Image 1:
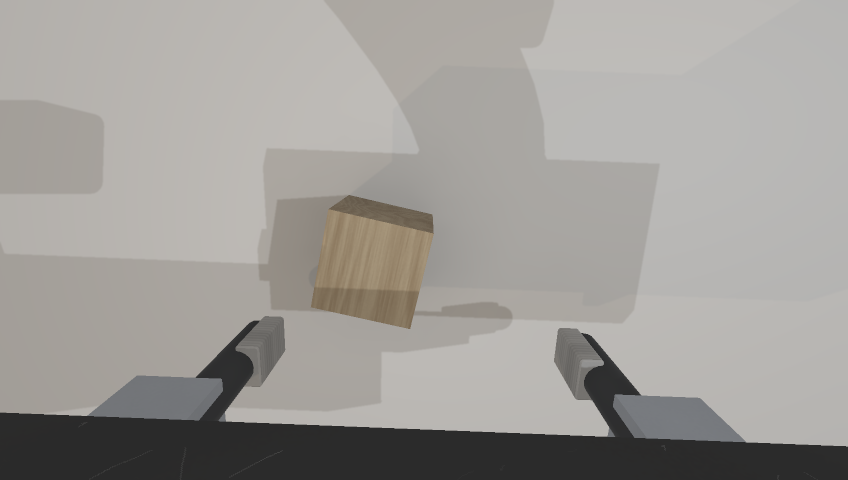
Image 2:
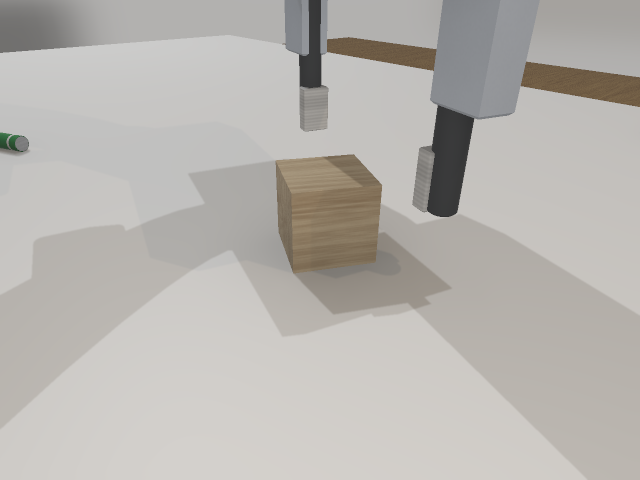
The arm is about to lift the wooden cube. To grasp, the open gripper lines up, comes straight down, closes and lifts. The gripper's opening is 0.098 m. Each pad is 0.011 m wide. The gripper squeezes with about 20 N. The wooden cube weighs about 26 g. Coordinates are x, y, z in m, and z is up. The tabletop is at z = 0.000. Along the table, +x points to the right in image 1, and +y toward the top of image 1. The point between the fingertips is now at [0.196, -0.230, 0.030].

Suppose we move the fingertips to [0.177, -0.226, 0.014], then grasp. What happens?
It slips out as the fingers close.
